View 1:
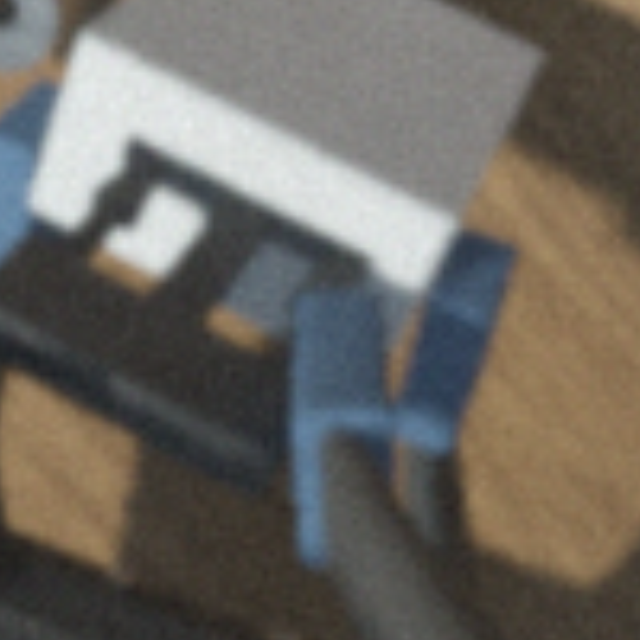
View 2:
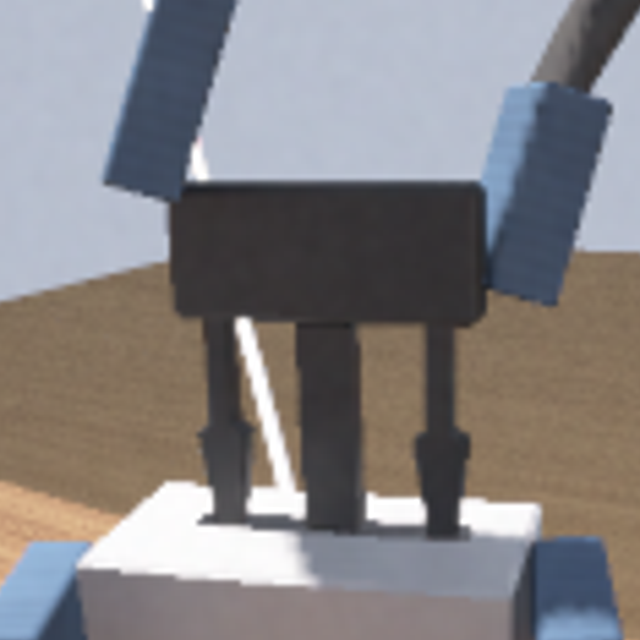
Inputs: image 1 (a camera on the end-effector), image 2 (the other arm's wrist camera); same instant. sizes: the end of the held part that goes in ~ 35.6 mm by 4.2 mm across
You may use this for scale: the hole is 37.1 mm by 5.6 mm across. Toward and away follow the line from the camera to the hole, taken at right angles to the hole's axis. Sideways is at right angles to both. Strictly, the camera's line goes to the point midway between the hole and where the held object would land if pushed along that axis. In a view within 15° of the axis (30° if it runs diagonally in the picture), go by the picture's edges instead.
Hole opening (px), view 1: (244,210)
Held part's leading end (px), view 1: (247,215)
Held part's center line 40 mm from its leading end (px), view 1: (121,380)
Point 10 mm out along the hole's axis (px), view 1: (216,246)
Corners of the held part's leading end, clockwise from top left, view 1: (145,148), (361,258), (350,282), (137,172)
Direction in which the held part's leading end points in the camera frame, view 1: [0.27, -0.38, 0.88]
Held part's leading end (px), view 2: (336,526)
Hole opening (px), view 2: (332,526)
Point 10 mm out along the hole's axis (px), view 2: (328,453)
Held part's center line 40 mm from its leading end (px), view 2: (323,219)
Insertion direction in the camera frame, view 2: [0.01, 0.98, 0.21]
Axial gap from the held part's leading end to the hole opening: 0.000 m
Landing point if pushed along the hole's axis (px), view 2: (336,527)
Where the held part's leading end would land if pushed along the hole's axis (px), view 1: (247,214)

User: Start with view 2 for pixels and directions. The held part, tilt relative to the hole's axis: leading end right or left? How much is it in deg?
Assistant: 0 degrees

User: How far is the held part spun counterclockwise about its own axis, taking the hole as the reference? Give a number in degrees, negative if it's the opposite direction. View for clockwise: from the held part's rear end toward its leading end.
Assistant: 0

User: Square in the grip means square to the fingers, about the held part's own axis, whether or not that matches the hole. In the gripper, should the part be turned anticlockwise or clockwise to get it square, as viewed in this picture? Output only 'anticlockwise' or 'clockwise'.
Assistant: anticlockwise

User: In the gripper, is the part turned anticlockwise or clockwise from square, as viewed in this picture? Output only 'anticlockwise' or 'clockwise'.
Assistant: clockwise
